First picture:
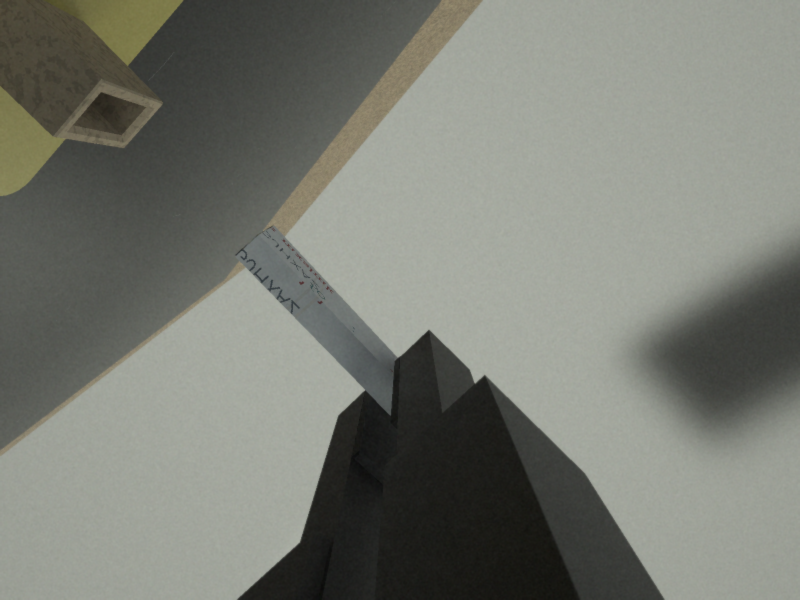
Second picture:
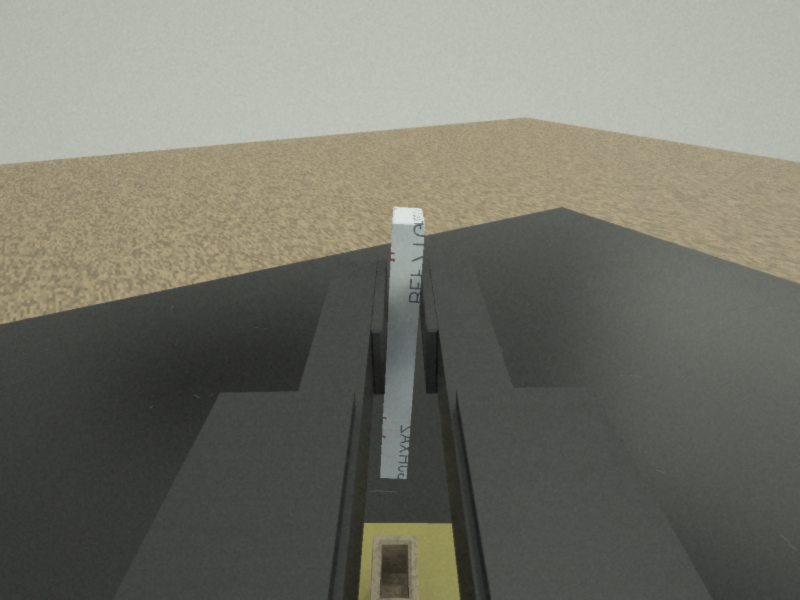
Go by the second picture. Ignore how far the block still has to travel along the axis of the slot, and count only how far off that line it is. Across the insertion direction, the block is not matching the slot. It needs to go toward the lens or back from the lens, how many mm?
Toward the lens, 10.2 mm.
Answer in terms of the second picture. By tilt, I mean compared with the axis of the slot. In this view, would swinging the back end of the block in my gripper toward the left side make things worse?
No
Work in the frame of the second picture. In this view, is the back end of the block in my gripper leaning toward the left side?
No
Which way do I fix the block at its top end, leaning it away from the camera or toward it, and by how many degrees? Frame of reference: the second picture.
Toward the camera, 5°
